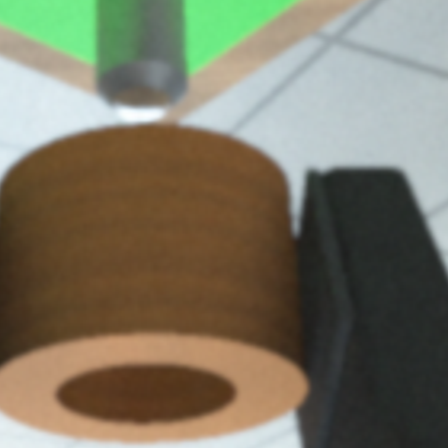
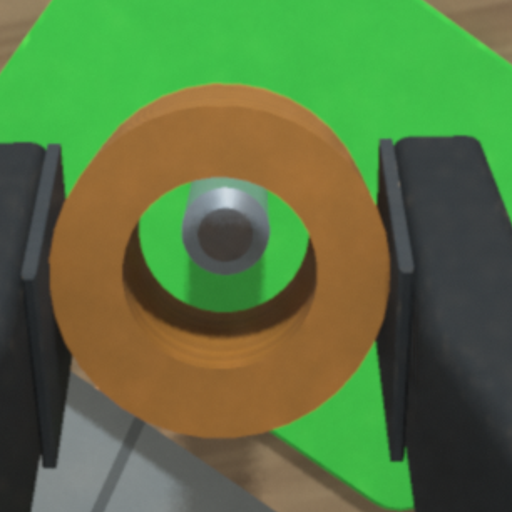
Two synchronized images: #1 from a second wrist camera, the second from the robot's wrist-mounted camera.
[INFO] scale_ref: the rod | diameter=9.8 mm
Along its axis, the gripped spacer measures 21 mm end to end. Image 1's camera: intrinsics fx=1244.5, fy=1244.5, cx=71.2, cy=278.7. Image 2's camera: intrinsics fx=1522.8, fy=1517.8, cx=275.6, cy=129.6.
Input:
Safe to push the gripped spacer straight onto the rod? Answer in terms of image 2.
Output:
Yes. It's lined up and straight, so slide it straight on.
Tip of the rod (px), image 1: (142, 103)
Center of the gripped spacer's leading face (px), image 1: (141, 200)
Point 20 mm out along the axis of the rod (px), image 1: (145, 276)
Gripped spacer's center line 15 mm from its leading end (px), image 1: (144, 335)
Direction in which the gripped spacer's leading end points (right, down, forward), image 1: [0.01, -0.90, 0.43]
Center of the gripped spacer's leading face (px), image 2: (224, 229)
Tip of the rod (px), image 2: (225, 234)
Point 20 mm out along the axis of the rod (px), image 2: (222, 274)
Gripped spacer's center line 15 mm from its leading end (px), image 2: (221, 259)
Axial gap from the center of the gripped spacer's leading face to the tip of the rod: 10.1 mm
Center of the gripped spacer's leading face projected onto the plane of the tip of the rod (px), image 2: (225, 212)
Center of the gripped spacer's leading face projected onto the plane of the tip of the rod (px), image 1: (140, 116)
